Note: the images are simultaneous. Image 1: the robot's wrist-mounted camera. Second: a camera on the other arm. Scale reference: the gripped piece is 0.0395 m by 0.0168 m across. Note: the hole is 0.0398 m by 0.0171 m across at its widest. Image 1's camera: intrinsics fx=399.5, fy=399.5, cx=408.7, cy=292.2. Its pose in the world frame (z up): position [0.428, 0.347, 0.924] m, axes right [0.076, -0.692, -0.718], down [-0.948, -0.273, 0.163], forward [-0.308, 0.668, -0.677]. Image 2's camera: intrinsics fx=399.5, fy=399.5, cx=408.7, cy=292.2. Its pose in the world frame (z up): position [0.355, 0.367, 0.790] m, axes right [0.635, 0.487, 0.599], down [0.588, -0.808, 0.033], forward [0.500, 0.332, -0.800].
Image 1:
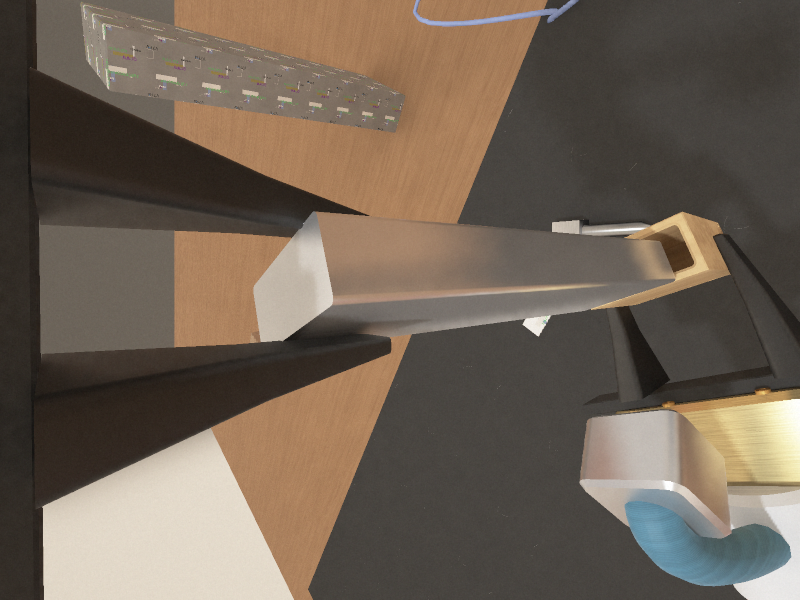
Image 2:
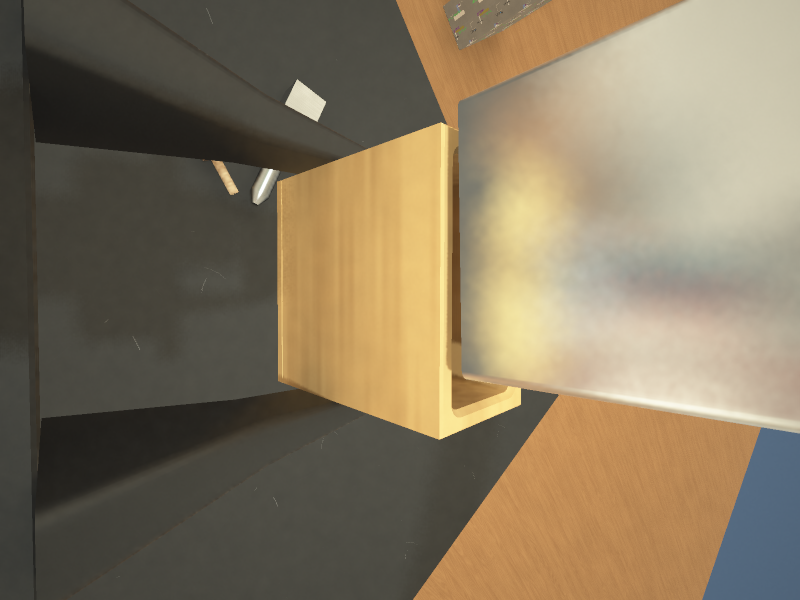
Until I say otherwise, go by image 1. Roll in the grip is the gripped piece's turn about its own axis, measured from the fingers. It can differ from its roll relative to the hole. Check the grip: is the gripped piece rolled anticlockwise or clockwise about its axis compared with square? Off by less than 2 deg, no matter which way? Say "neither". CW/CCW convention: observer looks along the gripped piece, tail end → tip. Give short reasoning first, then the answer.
Across its tip, its midline runs from (610, 259) to (625, 297)
Square in the fingers, that would run from (617, 258) to (618, 298)
So it's rolled about 20° anticlockwise
Answer: anticlockwise

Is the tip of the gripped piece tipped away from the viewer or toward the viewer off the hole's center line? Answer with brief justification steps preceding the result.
If it were straight, the gripped piece would be seen about 23° from end-on
It's seen about 25° from end-on
Its tail end leans 25 - 23 = 2° away from the viewer, so its tip points toward the viewer
Answer: toward

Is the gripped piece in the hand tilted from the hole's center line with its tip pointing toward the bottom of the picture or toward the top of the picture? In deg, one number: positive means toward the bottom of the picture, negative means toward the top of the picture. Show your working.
Tip at (617, 278)
50 mm back along its center line: (547, 281)
If it were straight, that would be at (552, 278)
The difference has a component of 3.0 px toward the bottom of the picture
At about 2.97 px/mm, that's 3.0 / 2.97 = 1.0 mm
Its tail end leans asin(1.0 / 50) = 1° that way, so its tip points toward the top of the picture
Answer: -1

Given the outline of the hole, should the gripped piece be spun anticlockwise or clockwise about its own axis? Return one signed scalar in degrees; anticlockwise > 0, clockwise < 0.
1

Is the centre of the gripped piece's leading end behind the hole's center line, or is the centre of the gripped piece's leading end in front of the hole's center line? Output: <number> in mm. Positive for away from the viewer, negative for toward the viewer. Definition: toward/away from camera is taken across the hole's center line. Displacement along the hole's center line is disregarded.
4.1

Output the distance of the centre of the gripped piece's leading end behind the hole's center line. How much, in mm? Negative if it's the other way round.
4.1

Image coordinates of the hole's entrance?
(632, 264)

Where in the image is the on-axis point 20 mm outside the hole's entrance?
(610, 263)

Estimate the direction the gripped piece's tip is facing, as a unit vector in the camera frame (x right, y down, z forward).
[0.79, -0.04, 0.61]

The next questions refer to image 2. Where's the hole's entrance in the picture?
(487, 282)

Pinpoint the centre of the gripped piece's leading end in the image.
(493, 243)

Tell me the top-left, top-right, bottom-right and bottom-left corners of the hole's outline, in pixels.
(457, 149), (515, 172), (513, 391), (455, 413)

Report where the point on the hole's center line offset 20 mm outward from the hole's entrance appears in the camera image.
(617, 283)

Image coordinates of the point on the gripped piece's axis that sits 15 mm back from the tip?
(594, 230)

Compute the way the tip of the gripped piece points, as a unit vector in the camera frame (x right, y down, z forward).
[-0.71, 0.02, 0.70]

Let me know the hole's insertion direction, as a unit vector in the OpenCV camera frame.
[-0.71, -0.02, 0.70]

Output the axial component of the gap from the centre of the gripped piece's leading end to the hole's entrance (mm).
3.3

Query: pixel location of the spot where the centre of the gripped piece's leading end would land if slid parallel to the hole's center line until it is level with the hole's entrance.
(475, 244)

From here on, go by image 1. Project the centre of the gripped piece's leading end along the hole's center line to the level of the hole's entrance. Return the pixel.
(621, 278)
